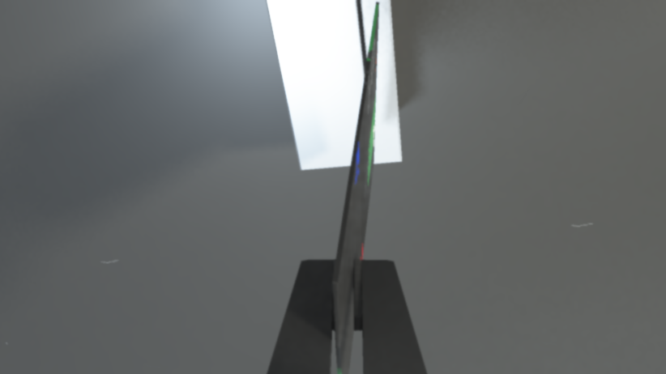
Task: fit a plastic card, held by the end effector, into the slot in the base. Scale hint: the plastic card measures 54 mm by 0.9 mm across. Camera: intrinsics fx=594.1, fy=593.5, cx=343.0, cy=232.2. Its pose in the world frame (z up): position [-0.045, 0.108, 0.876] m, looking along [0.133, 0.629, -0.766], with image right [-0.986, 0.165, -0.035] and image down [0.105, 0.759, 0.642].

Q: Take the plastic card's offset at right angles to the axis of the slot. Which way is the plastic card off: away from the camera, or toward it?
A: away
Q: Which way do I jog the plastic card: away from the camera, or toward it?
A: toward
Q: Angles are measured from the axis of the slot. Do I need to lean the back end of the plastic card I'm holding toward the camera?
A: Yes.
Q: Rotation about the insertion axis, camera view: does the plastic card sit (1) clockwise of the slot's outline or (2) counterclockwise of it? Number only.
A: 1
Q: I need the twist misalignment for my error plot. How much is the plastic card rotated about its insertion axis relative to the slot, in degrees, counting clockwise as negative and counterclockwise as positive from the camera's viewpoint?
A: -7°
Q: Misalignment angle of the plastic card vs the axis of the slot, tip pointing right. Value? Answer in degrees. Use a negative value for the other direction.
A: 5
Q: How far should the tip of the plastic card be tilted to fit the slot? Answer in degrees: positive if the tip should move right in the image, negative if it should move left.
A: -5°
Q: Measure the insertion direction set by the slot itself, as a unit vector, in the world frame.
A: [0.00, 0.00, -1.00]
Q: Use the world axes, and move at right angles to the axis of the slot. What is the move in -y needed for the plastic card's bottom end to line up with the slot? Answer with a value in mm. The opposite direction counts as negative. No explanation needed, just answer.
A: 3.8
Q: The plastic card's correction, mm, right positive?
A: -3.4 mm
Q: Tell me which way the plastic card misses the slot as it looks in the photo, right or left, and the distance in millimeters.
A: Right, 3.4 millimeters
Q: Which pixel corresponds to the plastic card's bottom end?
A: (374, 91)
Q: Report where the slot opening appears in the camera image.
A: (363, 48)
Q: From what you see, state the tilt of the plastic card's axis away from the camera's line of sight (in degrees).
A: 37
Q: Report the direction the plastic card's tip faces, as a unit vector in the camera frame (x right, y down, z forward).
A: [0.11, -0.76, 0.64]
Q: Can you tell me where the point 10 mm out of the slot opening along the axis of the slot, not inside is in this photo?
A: (363, 62)
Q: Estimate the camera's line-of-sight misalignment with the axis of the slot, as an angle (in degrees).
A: 23
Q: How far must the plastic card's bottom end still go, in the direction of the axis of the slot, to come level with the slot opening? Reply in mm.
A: 21.6 mm
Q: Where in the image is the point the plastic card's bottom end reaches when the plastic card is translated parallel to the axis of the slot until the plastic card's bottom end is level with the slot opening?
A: (374, 59)
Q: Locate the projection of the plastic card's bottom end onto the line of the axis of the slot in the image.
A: (362, 80)
